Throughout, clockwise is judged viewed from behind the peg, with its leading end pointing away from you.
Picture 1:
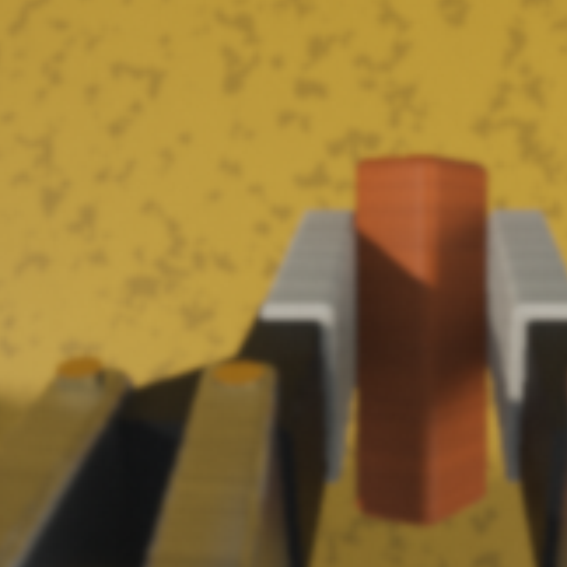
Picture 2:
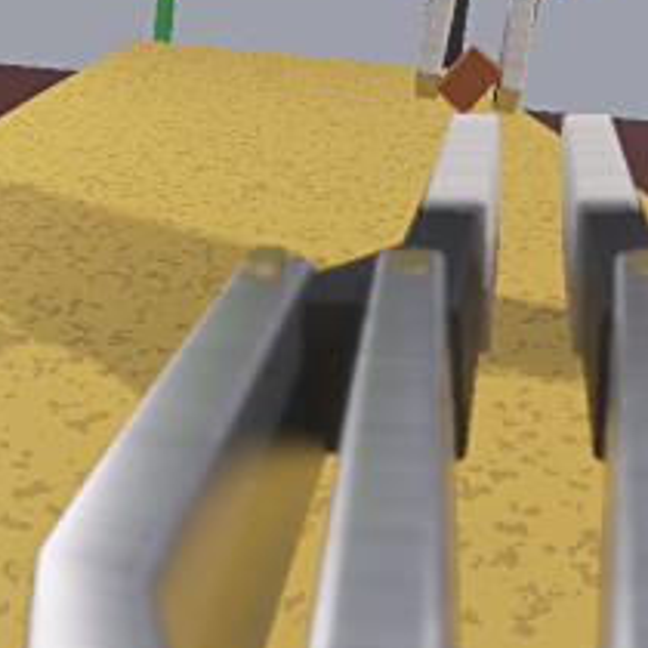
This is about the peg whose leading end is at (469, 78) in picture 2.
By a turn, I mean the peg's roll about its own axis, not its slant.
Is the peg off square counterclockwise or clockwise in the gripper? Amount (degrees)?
counterclockwise, 31°
